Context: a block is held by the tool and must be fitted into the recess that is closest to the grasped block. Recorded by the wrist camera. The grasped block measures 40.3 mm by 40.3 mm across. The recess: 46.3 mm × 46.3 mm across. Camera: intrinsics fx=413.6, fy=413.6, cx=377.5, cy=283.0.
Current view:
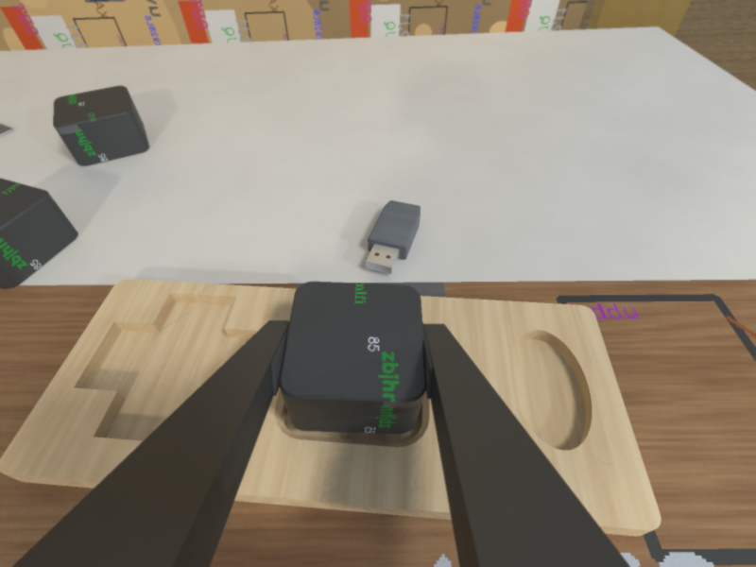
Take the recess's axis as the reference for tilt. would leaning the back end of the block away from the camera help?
yes

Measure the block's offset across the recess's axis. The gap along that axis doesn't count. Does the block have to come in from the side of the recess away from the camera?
No

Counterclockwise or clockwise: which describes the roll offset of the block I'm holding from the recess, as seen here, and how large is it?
Counterclockwise, 4°.

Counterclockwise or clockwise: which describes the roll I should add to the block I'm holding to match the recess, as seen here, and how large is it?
Clockwise, 4°.

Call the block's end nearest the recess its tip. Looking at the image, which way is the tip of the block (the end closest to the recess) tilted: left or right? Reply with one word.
left

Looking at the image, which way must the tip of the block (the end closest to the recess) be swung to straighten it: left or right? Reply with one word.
right

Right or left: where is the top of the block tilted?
right
